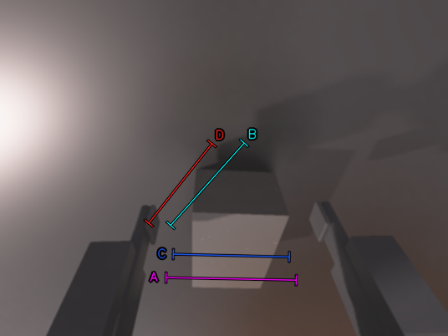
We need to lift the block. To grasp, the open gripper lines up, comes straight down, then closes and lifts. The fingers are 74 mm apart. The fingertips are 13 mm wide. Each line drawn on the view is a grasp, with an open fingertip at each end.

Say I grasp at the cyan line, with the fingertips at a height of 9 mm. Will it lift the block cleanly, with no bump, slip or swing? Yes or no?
No
